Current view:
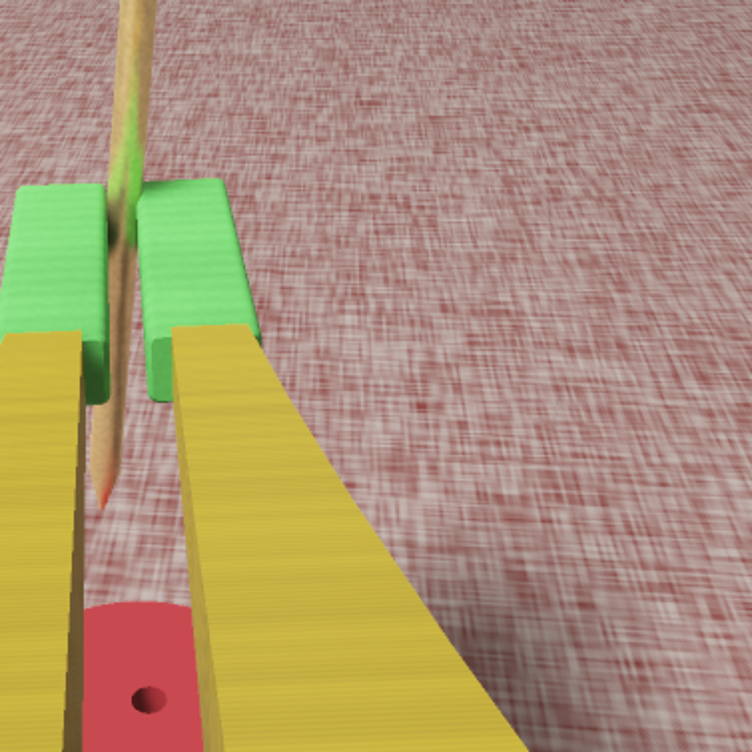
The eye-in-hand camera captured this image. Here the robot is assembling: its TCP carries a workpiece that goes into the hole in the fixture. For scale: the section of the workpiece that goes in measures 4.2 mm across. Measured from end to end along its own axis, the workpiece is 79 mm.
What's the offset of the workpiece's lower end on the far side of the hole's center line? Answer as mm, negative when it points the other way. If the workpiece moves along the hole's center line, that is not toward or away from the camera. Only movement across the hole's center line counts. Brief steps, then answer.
Tip at [101, 508], hole at [149, 699]
Gap along the axis ≈ 29.0 mm
Pushed straight in, it lands at [111, 673]
Its miss has a component of 28.1 px farther from the camera
Scale that way ≈ 5.24 px/mm
Offset = 28.1 / 5.24 = 5.4 mm
Answer: +5.4
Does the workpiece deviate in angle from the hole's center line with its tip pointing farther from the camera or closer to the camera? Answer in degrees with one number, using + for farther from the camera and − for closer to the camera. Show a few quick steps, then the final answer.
If it were straight, the workpiece would be seen about 53° from end-on
It's seen about 53° from end-on
Its top leans 53 - 53 = 0°
Answer: 0
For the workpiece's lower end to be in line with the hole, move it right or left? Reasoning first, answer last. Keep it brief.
Tip at [101, 508], hole at [149, 699]
Gap along the axis ≈ 29.0 mm
Pushed straight in, it lands at [111, 673]
Its miss has a component of 36.3 px left
Scale that way ≈ 7.04 px/mm
Offset = 36.3 / 7.04 = 5.2 mm
Answer: Right
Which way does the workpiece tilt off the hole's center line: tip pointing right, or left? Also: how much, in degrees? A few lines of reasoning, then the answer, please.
Tip at [101, 508]
50 mm back along its center line: [126, 166]
If it were straight, that would be at [82, 166]
The difference has a component of 44.5 px right
At about 8.35 px/mm, that's 44.5 / 8.35 = 5.3 mm
Its top leans asin(5.3 / 50) = 6° that way, so its tip points left
Answer: Left, 6 degrees
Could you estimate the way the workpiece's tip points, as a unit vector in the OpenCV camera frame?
[-0.06, 0.92, 0.40]
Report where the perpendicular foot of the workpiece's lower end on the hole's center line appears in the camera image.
[141, 531]
